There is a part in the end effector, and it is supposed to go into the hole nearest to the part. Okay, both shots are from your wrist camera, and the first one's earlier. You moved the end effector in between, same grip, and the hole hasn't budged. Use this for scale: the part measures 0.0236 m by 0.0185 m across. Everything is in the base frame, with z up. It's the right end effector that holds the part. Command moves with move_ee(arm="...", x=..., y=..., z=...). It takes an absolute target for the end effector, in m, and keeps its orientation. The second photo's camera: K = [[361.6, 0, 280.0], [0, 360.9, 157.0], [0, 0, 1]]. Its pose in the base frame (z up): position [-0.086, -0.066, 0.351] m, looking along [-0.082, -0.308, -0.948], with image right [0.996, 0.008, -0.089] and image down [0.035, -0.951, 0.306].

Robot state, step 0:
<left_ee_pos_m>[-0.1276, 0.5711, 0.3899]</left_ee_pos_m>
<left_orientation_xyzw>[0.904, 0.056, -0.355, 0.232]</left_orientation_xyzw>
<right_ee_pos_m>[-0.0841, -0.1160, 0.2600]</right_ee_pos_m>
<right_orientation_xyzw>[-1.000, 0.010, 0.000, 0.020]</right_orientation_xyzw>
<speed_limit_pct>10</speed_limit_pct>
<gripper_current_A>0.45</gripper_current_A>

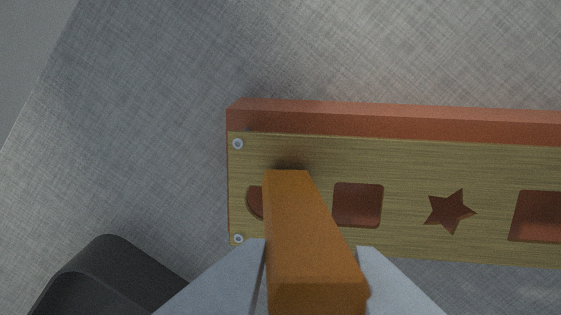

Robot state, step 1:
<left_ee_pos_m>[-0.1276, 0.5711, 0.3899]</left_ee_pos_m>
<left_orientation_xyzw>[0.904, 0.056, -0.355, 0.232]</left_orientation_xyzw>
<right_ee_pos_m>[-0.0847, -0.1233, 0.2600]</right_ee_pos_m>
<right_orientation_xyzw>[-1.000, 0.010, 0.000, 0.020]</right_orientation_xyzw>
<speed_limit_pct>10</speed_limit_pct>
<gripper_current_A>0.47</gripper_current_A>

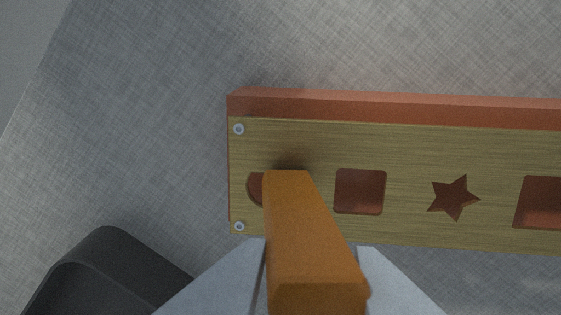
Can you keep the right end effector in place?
move_ee(arm="right", x=-0.0847, y=-0.1233, z=0.2600)

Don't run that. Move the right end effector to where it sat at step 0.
move_ee(arm="right", x=-0.0841, y=-0.1160, z=0.2600)
